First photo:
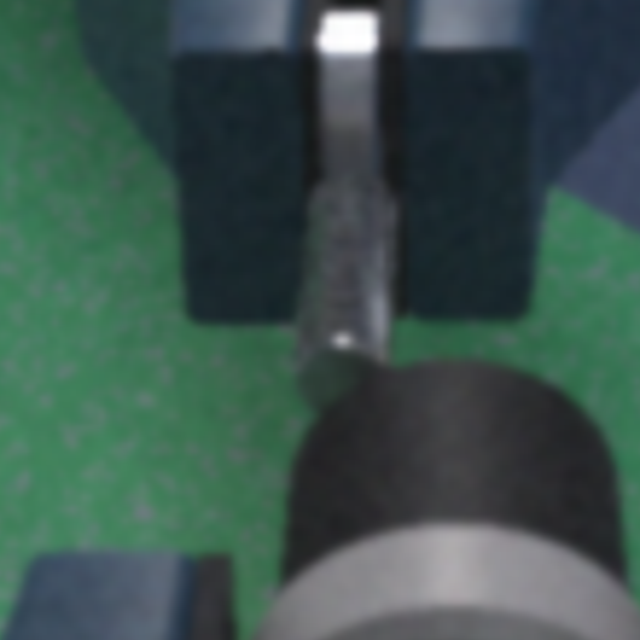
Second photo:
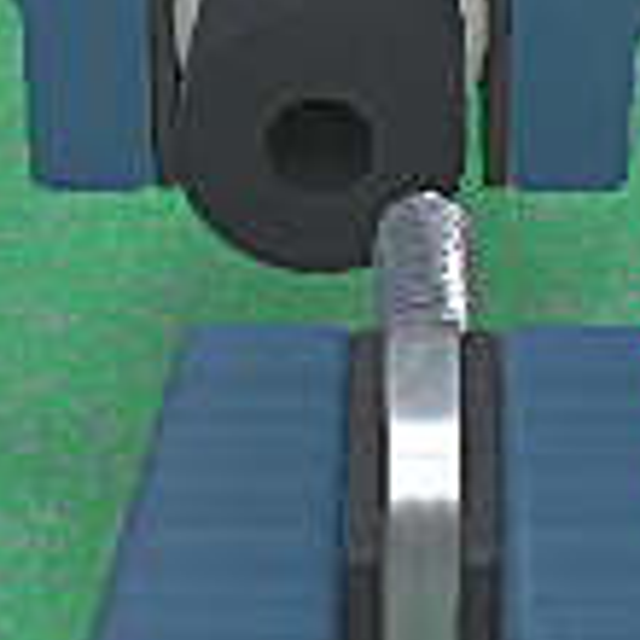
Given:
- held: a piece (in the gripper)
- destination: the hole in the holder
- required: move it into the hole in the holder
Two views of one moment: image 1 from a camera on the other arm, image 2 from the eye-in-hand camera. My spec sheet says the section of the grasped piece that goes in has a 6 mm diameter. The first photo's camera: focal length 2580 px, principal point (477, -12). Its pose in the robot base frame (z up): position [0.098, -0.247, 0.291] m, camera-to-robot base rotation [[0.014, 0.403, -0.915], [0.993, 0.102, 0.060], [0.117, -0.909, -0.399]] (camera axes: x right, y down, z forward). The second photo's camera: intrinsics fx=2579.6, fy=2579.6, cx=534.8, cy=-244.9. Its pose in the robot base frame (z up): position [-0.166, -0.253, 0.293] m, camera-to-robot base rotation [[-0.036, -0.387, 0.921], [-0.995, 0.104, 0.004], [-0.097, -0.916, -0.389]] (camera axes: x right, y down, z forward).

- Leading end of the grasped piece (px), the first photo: (341, 383)
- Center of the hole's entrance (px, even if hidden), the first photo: (453, 497)
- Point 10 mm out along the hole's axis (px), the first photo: (453, 394)
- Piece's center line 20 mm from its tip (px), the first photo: (352, 212)
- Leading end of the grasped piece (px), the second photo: (424, 234)
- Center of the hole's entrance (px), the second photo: (320, 146)
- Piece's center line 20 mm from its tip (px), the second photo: (422, 434)
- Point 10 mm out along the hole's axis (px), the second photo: (312, 228)
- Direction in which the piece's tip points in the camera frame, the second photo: [-0.03, -0.35, 0.93]
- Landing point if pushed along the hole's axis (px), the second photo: (426, 143)
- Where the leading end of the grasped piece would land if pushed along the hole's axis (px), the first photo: (334, 495)
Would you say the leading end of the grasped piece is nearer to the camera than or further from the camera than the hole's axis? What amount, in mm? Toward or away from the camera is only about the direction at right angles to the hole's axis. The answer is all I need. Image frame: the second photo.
0.5 mm nearer
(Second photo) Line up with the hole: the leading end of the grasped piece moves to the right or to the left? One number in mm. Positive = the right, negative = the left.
-6.7
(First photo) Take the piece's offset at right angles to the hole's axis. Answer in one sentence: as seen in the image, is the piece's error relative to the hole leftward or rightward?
Its error is leftward.
